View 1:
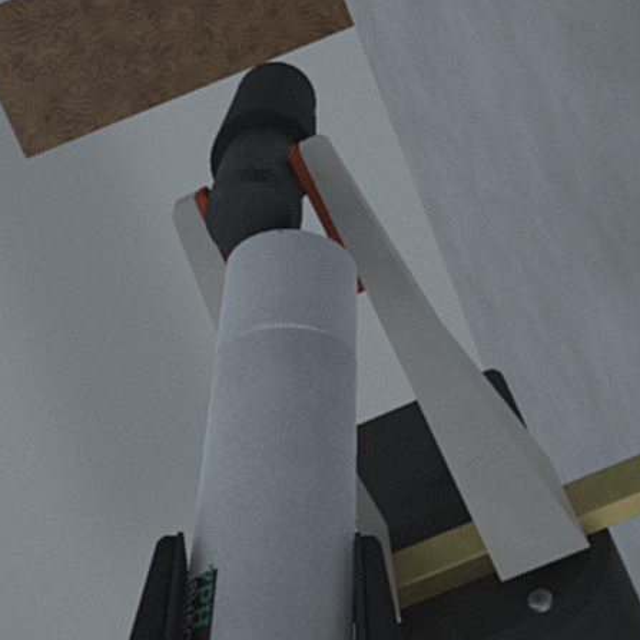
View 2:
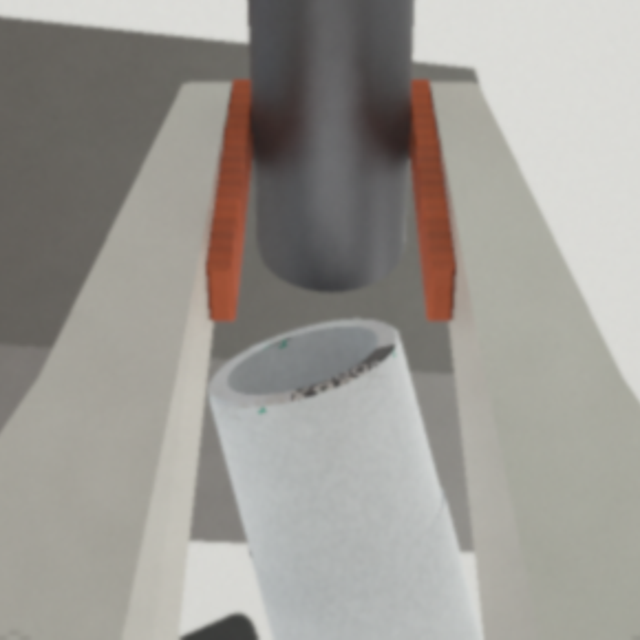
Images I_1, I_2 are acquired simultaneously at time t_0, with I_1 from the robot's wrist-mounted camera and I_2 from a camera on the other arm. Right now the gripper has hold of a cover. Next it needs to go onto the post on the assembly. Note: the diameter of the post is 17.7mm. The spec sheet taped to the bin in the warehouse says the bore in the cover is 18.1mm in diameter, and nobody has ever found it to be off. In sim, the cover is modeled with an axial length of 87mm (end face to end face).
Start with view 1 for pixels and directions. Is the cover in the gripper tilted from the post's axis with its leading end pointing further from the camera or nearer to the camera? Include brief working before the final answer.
If it were straight, the cover would be seen about 19° from end-on
It's seen about 51° from end-on
Its back end leans 51 - 19 = 32° further from the camera, so its leading end points nearer to the camera
Final answer: Nearer

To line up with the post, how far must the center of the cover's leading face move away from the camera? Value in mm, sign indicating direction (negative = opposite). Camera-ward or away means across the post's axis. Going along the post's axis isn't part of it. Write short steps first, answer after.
View 1: leading end at (292, 272), post at (252, 219)
View 2: leading end at (302, 358), post at (331, 251)
Let g be the gap along the axis, d the offset away from view 1's camera, and s the offset to the right in view 1
s ≈ 8.0 mm
In view 1 it looks 7.7 mm out along the axis: 0.29 g + 0.95 d - 0.08 s = 7.7
In view 2 it looks 12.0 mm out along the axis: 0.74 g + 0.57 d + 0.36 s = 12.0
Solving: g = 7.3 mm, d = 6.6 mm
Final answer: -6.6

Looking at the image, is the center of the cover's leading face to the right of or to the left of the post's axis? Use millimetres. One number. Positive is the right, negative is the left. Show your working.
Leading end at (292, 272), post at (252, 219)
Gap along the axis ≈ 7.4 mm
Pushed straight on, it lands at (292, 258)
Its miss has a component of 44.3 px to the right
Scale that way ≈ 5.57 px/mm
Offset = 44.3 / 5.57 = 8.0 mm
Final answer: 8.0

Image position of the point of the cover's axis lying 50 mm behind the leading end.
(272, 550)

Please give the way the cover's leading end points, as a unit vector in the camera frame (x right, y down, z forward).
[0.04, -0.74, 0.67]

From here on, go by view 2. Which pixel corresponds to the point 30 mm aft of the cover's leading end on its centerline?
(370, 608)

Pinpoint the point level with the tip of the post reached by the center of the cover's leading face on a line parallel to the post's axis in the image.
(302, 311)

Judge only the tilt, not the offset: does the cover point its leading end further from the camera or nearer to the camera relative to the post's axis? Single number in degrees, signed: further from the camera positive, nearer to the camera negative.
28

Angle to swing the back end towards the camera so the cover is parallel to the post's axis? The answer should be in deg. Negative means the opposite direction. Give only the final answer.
-28
